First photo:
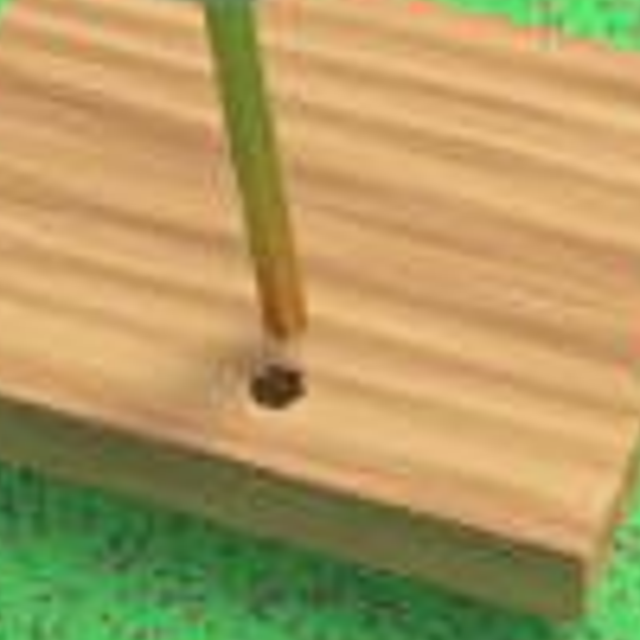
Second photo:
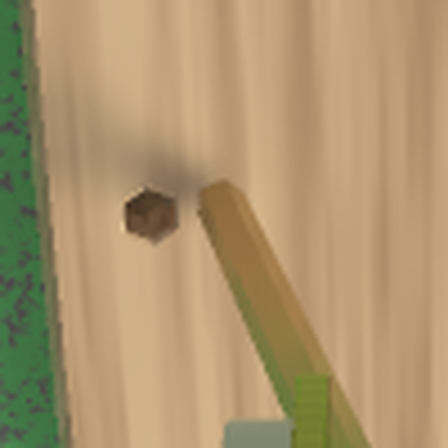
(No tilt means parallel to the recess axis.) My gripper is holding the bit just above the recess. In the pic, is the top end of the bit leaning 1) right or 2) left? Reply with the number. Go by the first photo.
2
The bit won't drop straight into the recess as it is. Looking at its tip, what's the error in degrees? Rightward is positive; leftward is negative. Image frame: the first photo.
+4°
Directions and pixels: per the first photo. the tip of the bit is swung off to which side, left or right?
right
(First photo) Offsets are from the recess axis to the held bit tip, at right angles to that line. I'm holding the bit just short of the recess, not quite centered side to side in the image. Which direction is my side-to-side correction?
Leftward.
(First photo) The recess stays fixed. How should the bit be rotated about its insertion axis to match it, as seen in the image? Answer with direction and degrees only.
counterclockwise 10 degrees
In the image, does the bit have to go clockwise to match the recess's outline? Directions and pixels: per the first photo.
No.
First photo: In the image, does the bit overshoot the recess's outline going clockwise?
Yes.
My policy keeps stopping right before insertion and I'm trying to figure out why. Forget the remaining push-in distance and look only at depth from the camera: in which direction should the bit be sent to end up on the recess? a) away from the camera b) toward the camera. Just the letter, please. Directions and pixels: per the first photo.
b
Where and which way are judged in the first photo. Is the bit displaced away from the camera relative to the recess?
Yes
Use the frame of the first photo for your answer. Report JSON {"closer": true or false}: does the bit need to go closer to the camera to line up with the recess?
{"closer": true}
